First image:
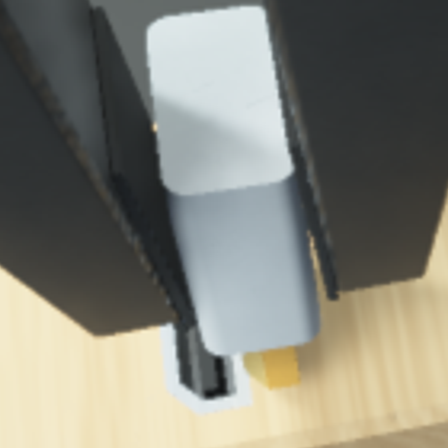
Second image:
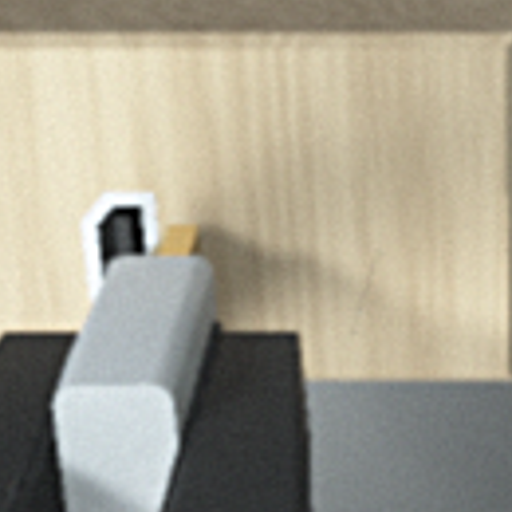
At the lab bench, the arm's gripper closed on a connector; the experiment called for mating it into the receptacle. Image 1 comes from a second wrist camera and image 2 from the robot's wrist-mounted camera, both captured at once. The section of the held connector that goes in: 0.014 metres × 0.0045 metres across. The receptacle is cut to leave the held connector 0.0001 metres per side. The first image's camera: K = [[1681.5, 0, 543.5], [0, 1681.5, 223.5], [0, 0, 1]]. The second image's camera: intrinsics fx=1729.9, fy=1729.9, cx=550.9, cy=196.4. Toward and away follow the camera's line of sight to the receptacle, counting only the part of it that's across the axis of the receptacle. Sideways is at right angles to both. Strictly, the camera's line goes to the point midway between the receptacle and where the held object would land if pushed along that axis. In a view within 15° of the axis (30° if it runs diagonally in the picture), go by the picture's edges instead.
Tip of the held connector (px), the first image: x=264, y=319
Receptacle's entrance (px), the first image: x=201, y=328
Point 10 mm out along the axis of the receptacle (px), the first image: x=179, y=272
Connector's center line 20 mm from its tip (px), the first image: x=239, y=194
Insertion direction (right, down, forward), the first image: [0.01, 0.52, 0.85]
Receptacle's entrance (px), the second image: x=125, y=271
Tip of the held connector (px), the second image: x=181, y=289
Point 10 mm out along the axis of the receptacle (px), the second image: x=100, y=318
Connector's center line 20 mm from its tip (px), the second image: x=147, y=393
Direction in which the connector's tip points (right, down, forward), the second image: [-0.05, -0.39, 0.92]
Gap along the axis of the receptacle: 0.16 cm
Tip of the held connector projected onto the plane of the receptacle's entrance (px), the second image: x=184, y=282
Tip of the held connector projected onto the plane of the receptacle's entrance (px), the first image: x=267, y=328
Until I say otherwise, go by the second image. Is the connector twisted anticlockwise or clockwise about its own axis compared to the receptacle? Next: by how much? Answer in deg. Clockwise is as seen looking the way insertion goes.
0 deg
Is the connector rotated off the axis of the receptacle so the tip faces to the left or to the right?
Left
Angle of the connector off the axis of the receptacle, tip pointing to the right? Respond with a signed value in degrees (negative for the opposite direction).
-3
